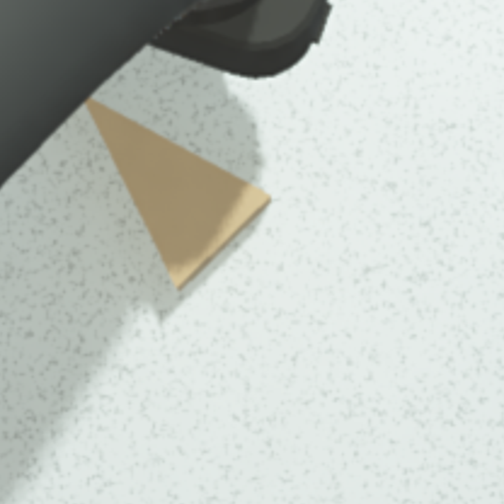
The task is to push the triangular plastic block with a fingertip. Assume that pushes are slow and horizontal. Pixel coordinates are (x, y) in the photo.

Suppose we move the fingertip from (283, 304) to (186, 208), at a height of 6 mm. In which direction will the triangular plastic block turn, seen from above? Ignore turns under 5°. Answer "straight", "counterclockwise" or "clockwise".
straight
